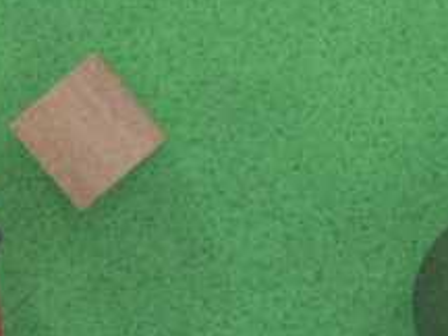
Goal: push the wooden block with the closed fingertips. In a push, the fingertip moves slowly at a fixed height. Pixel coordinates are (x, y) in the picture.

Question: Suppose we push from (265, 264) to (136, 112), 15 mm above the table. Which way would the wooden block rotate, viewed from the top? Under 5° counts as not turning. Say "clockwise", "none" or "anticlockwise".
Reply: anticlockwise
